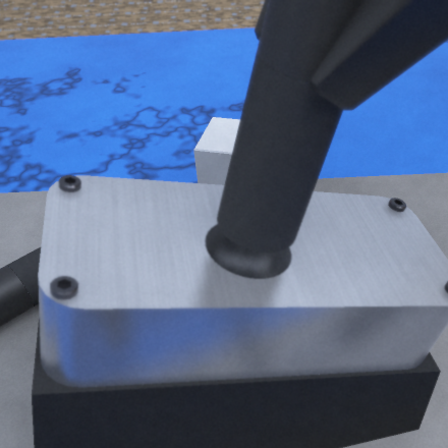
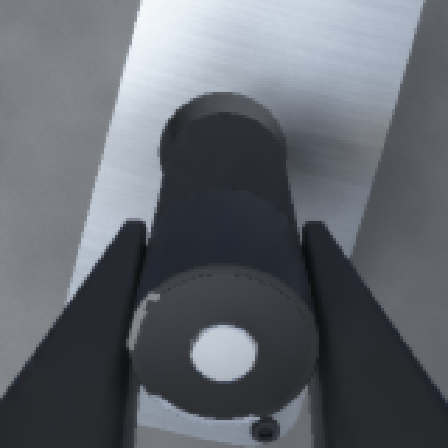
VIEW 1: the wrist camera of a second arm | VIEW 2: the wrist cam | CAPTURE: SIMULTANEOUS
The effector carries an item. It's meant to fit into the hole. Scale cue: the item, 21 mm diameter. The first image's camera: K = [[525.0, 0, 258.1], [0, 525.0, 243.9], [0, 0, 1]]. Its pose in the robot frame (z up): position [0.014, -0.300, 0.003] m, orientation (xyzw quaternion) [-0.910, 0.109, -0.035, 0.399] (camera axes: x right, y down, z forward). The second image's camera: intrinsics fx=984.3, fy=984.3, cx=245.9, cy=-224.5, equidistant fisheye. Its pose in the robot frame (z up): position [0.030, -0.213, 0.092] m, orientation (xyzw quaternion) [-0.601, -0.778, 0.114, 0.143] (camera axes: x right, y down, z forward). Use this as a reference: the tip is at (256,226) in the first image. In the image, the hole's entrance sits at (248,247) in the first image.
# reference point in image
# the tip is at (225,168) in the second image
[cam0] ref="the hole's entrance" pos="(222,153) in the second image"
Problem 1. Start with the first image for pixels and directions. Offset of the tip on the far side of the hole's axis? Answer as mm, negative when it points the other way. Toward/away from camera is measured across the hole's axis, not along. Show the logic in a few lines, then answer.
The first image: tip at (256,226), hole at (248,247)
The second image: tip at (225,168), hole at (222,153)
Let g be the gap along the axis, d the offset away from the first image's camera, and s the offset to the right in the first image
s ≈ 0.4 mm
In the first image it looks 5.8 mm out along the axis: 0.78 g + 0.62 d = 5.8
In the second image it looks 0.5 mm across the axis (right is positive): 0.8 d - 0.6 s = 0.5
Solving: g = 6.7 mm, d = 0.9 mm
Answer: +0.9
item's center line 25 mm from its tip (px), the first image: (282,141)
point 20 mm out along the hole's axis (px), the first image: (267,185)
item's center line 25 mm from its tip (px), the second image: (225,215)
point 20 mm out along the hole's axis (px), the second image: (222,186)
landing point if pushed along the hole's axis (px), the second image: (225,157)
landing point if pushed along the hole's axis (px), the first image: (250,246)
